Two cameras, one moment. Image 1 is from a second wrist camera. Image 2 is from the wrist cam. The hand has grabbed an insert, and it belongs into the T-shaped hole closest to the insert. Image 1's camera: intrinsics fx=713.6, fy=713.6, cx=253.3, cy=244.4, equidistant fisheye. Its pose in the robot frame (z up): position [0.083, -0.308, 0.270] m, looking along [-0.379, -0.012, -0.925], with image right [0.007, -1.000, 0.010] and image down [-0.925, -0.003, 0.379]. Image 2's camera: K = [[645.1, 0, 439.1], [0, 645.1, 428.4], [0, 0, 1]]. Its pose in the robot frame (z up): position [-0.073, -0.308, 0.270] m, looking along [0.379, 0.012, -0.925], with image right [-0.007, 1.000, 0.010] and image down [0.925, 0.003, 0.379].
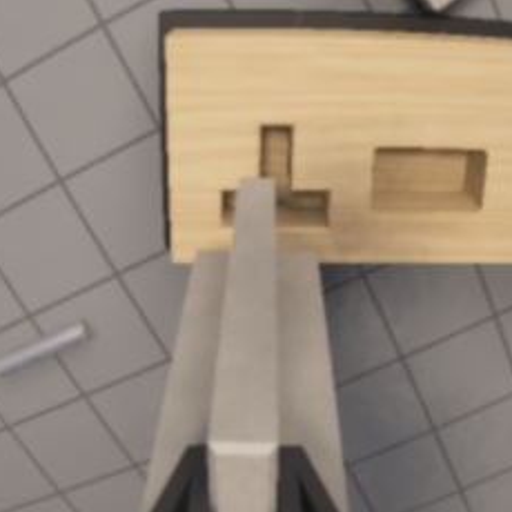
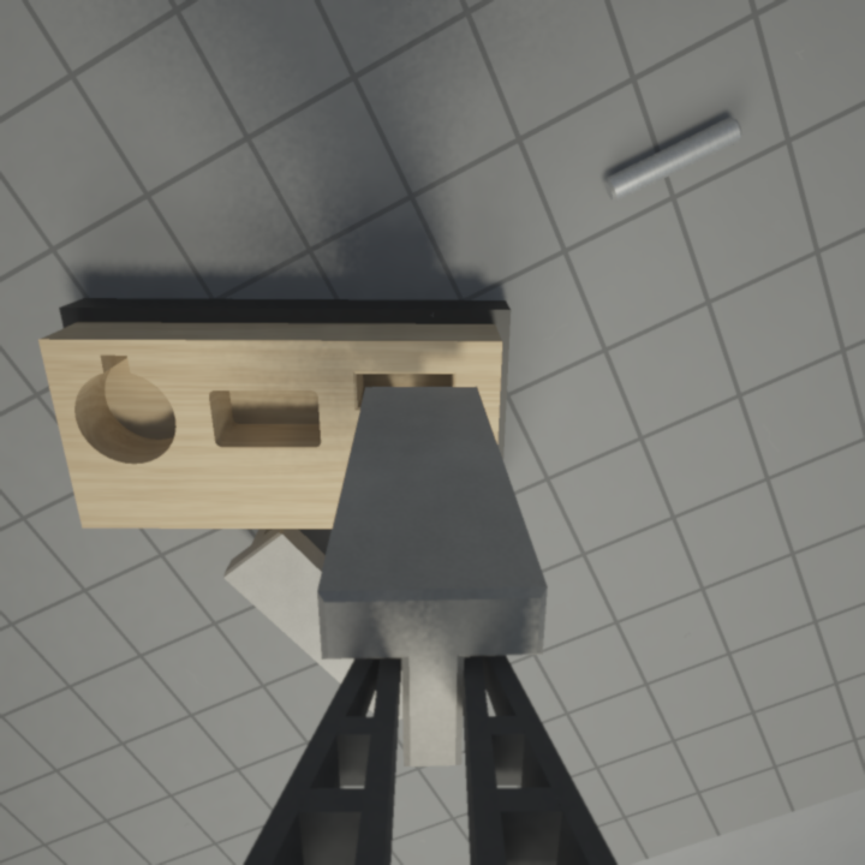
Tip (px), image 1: [256, 233]
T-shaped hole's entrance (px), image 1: [275, 178]
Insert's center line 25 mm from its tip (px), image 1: [254, 272]
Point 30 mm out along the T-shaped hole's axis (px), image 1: [279, 208]
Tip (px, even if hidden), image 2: [421, 437]
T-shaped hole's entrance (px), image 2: [405, 419]
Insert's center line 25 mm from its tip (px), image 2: [423, 468]
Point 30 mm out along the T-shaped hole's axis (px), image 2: [401, 453]
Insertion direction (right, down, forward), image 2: [-0.01, -0.38, 0.93]
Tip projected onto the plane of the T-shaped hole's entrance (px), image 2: [423, 403]
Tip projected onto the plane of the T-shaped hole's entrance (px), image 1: [255, 197]
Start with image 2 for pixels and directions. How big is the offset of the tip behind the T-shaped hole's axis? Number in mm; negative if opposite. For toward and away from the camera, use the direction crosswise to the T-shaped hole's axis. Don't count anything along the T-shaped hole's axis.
-7.1
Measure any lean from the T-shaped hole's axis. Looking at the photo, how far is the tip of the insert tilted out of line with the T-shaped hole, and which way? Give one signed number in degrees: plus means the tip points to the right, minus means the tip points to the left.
-1.6°
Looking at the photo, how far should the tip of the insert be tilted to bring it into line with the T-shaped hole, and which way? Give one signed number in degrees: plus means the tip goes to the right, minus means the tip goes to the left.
1.6°
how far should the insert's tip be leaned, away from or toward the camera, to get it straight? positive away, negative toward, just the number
-2.7°
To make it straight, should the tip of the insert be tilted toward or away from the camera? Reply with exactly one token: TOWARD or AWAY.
TOWARD
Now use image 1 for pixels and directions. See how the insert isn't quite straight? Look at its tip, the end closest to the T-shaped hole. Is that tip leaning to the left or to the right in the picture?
Right
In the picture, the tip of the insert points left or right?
right
